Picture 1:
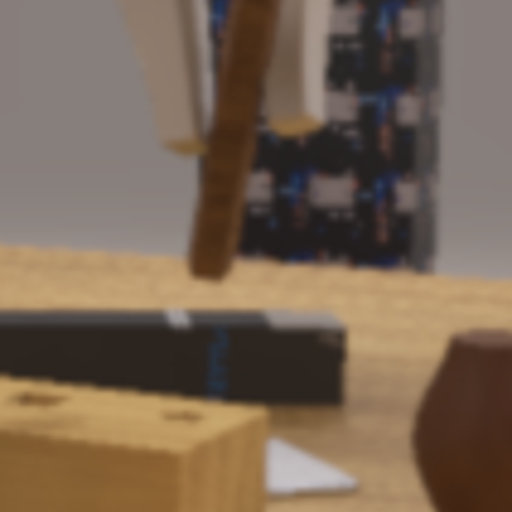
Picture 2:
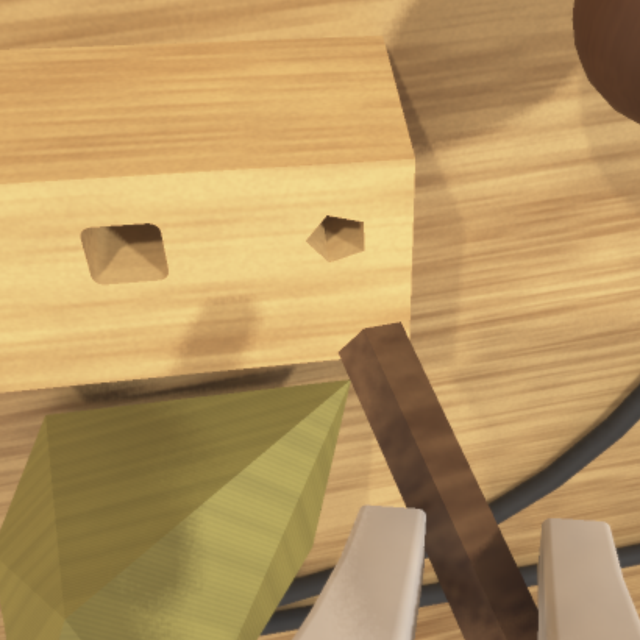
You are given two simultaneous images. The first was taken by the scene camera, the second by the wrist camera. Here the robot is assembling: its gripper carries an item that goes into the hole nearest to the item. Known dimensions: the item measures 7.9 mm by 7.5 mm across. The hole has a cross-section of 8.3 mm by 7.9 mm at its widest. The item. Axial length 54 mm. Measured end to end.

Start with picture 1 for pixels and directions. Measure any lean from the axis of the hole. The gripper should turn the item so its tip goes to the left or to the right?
So the tip goes to the right.

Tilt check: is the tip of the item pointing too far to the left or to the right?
left

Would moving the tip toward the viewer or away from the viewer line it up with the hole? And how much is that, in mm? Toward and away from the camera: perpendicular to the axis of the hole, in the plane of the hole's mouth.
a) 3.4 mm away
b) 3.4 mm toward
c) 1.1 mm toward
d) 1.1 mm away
b

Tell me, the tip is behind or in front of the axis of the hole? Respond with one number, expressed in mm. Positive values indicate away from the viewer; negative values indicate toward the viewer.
3.4

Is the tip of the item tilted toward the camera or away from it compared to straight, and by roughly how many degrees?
Away from the camera, 23°

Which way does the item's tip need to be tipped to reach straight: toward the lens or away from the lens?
Toward the lens, by 23°.

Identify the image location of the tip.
[207, 271]

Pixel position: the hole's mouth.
[183, 416]

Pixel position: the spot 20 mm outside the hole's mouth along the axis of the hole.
[187, 296]

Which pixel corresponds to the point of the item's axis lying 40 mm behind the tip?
[246, 57]

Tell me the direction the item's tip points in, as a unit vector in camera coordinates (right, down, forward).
[-0.16, 0.89, 0.44]

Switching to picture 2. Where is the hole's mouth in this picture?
[338, 238]

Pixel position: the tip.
[371, 340]

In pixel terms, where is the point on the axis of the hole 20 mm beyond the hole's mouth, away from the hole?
[354, 345]

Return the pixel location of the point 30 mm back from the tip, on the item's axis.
[483, 584]

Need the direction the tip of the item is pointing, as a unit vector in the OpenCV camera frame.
[-0.42, -0.82, 0.38]

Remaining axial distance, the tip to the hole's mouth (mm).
23.7 mm

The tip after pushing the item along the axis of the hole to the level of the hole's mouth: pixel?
[349, 211]

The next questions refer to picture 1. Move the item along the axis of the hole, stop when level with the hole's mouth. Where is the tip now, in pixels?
[203, 412]

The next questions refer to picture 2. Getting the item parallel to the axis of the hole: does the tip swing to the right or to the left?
Right

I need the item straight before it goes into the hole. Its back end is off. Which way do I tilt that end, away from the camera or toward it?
Toward the camera.
